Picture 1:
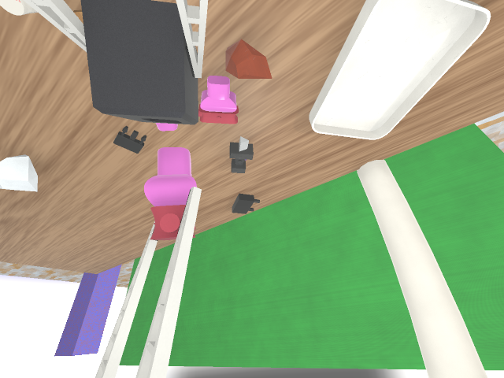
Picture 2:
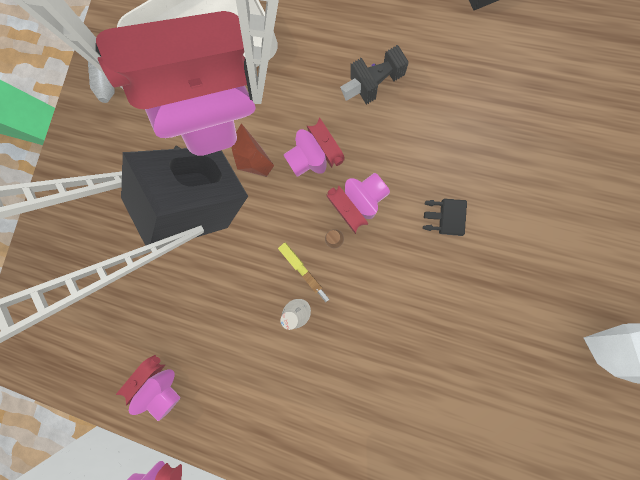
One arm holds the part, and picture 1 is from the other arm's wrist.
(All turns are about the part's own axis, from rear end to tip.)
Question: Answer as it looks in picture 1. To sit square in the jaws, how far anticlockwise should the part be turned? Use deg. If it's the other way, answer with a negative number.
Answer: -26

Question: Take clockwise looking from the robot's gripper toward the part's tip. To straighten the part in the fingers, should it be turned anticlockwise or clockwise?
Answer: clockwise

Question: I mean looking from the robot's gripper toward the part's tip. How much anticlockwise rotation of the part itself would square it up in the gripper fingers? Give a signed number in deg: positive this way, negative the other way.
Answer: -26
